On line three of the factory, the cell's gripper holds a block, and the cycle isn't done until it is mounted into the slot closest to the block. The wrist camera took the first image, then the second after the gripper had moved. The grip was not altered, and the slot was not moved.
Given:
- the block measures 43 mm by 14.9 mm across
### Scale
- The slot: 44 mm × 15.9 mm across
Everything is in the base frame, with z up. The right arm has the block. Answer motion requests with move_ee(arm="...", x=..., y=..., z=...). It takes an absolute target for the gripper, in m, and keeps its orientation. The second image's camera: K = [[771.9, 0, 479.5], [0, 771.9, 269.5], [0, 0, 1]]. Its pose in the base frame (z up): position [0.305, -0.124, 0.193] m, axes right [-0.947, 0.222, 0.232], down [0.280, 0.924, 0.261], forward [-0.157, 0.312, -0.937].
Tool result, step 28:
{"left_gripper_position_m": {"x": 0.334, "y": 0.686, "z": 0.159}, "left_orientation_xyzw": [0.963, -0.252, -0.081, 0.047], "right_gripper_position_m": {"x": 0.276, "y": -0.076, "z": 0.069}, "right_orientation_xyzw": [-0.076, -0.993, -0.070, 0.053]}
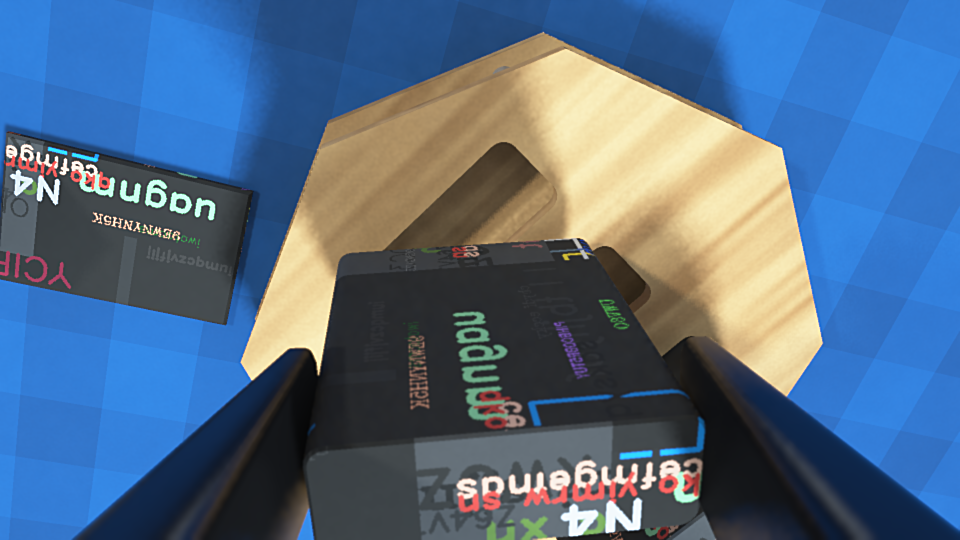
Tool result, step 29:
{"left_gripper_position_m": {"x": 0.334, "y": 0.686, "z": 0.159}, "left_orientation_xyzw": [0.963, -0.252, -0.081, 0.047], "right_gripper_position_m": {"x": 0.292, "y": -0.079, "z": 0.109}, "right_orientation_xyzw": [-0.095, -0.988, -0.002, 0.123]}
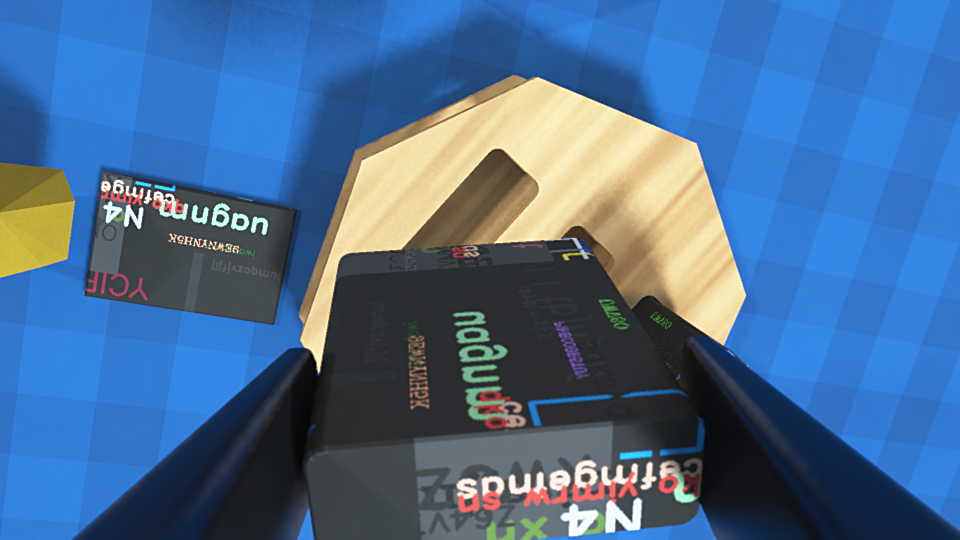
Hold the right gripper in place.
move_ee(arm="right", x=0.292, y=-0.079, z=0.109)
